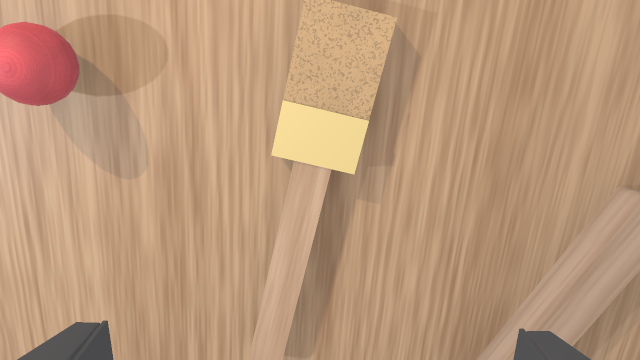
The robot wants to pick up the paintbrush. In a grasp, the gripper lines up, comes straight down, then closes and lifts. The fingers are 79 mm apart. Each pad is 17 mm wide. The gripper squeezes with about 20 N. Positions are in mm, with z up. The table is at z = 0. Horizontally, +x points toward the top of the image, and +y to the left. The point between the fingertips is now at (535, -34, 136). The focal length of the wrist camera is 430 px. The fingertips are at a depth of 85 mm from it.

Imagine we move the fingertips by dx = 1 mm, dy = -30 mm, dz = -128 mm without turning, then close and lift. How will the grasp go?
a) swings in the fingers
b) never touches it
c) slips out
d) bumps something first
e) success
d
